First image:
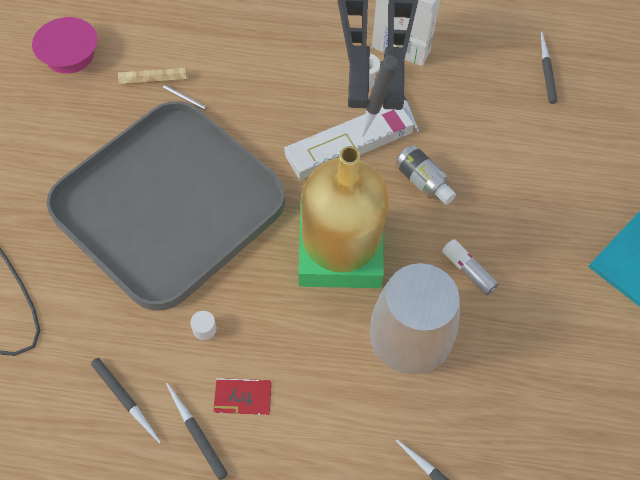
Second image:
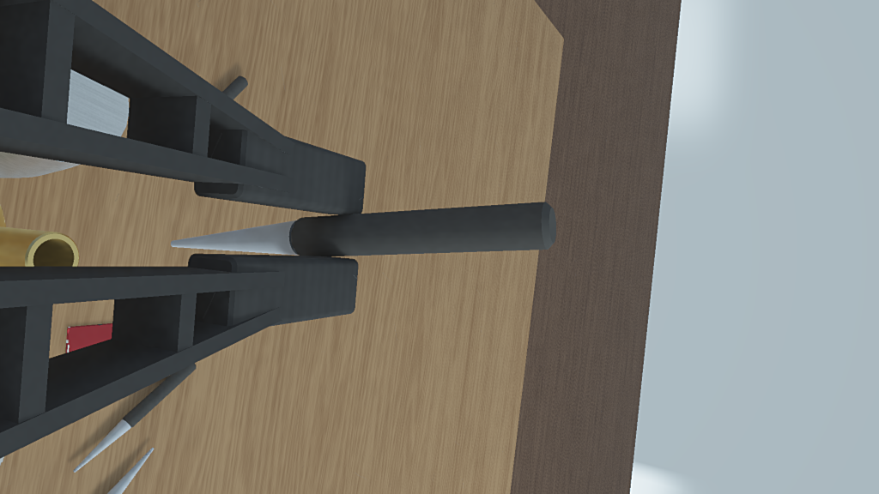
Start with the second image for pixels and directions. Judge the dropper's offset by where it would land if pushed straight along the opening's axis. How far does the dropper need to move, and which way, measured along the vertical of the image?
6.3 mm toward the bottom
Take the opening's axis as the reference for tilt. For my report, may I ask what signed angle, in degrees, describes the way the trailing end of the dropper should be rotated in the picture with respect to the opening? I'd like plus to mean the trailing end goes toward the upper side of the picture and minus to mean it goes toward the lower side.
-6°
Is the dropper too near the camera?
No
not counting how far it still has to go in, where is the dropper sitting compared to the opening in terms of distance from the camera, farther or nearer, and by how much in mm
farther, 2.5 mm
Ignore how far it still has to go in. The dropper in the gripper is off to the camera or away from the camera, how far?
Away from the camera, 2.5 mm.
